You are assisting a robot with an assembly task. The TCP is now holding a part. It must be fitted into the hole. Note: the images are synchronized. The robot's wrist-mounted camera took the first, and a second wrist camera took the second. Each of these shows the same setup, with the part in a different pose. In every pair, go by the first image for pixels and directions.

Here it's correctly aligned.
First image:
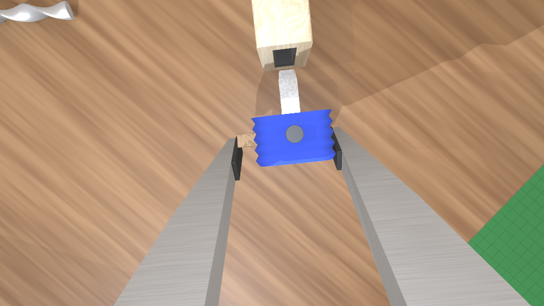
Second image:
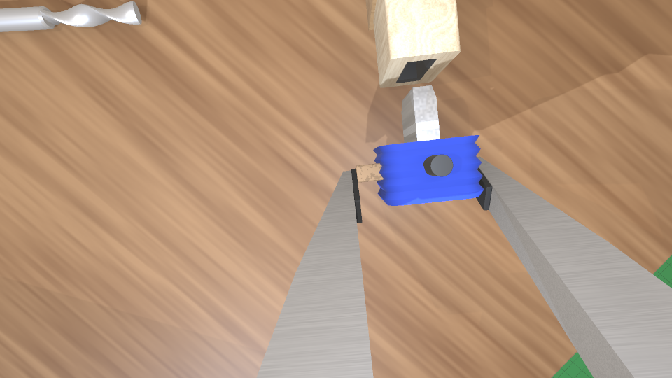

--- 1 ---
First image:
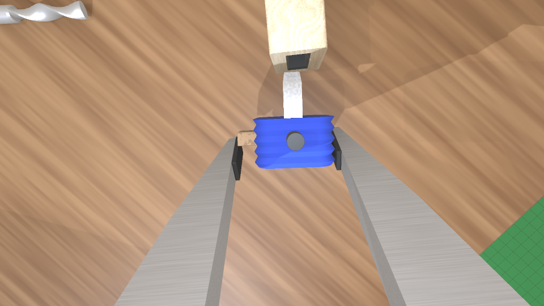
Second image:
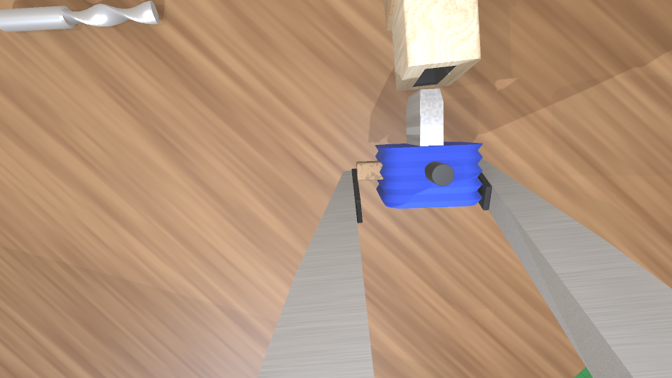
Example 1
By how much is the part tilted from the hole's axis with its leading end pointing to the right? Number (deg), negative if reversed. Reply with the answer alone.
+3
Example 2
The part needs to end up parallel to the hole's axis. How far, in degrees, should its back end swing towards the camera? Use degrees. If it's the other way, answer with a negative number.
+3
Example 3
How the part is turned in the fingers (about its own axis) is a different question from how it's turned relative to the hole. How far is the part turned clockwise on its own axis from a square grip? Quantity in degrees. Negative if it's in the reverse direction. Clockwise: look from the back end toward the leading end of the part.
0
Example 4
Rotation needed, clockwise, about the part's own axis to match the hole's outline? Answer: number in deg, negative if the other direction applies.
-2
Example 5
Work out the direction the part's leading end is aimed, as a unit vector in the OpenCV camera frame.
[-0.04, -0.99, -0.15]
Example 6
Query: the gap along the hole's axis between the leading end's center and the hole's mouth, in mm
5.4

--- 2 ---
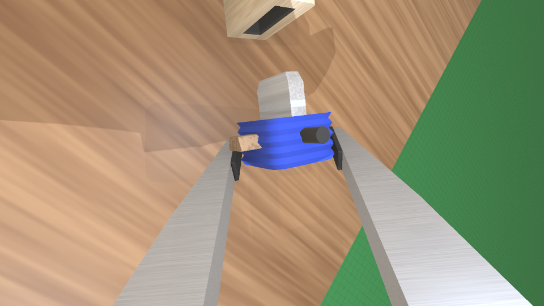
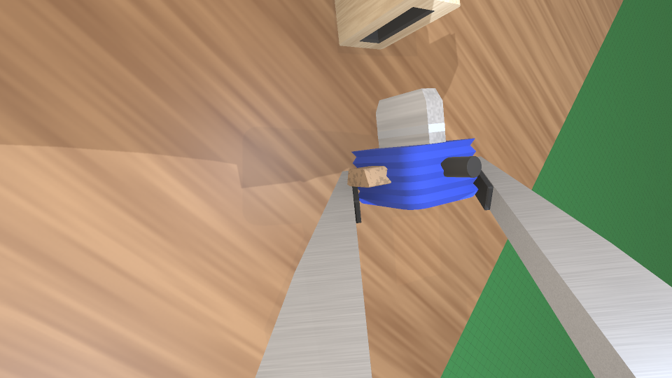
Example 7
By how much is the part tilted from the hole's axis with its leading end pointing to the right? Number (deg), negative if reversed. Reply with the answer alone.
0
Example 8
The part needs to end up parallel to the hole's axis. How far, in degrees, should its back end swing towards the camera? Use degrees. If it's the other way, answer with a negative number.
+3
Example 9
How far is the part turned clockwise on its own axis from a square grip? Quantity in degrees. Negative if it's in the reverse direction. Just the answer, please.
+32
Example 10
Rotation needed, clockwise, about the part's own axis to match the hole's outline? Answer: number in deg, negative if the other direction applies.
+1
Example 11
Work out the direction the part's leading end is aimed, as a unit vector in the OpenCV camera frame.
[-0.11, -0.99, -0.12]
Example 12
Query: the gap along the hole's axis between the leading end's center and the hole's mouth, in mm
25.4

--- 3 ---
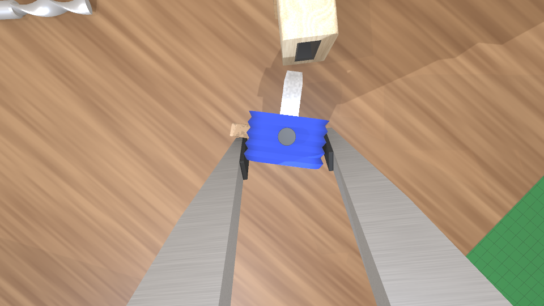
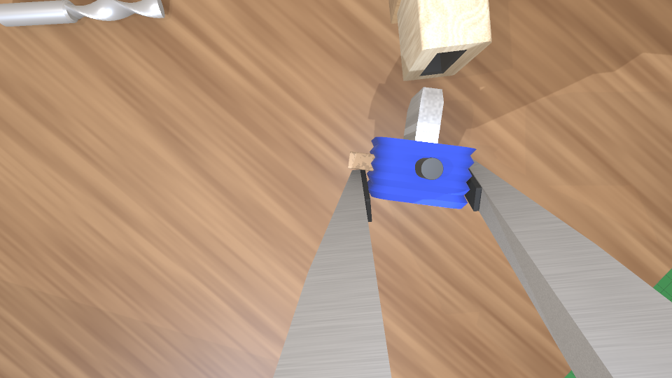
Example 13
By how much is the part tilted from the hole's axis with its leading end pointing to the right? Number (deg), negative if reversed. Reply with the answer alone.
+13
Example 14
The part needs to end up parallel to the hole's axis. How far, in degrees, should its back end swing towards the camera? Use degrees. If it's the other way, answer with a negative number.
0
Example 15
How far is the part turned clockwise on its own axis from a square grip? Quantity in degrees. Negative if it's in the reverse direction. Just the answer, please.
0
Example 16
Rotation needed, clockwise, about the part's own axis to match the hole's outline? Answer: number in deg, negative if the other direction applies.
0
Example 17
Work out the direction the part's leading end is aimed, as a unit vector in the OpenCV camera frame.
[0.12, -0.99, -0.09]
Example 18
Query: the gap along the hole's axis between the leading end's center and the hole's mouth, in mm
11.2

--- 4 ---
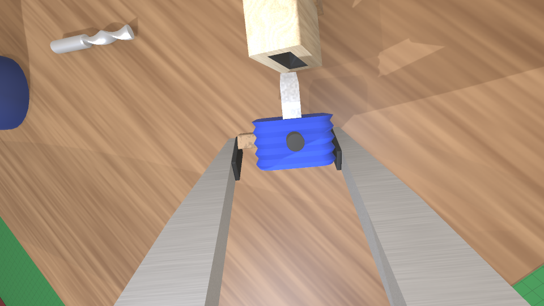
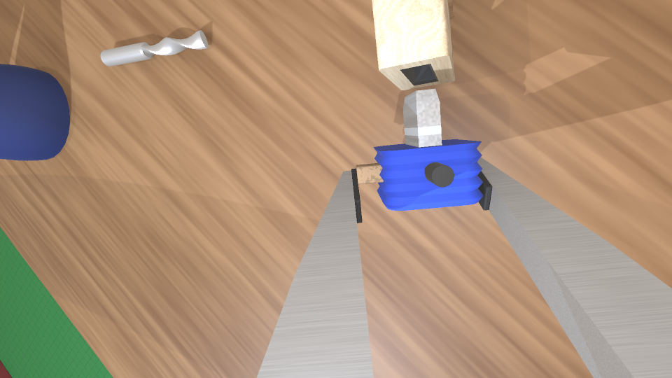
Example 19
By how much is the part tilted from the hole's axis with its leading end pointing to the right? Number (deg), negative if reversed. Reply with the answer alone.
+1
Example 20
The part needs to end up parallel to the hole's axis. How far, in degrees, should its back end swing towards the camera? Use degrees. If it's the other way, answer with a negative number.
+5
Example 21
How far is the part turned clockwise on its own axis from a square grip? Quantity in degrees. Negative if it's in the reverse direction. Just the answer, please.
0
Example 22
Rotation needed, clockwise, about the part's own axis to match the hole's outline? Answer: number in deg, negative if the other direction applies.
-19
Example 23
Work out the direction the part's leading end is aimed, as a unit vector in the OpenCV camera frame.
[-0.10, -0.98, -0.16]
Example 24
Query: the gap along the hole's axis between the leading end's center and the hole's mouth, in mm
6.7

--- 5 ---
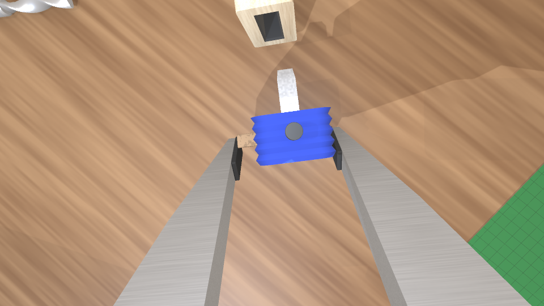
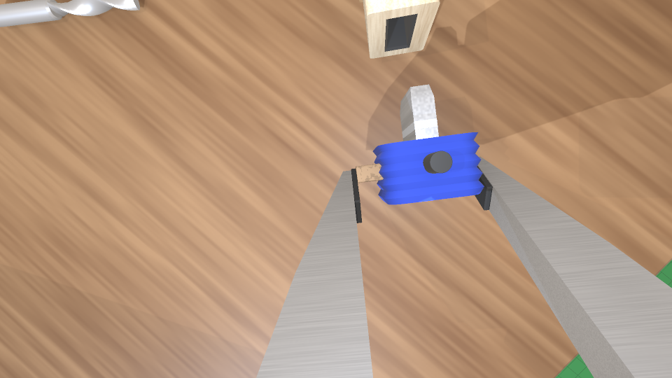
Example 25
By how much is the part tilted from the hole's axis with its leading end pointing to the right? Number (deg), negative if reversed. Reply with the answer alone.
0
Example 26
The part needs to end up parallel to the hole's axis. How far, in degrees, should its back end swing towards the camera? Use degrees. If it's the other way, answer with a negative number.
0
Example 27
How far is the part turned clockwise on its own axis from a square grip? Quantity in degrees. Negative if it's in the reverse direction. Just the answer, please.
0
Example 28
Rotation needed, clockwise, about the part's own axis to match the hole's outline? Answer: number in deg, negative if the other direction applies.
-4
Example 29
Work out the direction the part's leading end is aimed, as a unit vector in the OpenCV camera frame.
[-0.13, -0.99, -0.03]
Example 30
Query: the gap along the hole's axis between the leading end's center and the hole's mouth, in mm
21.3
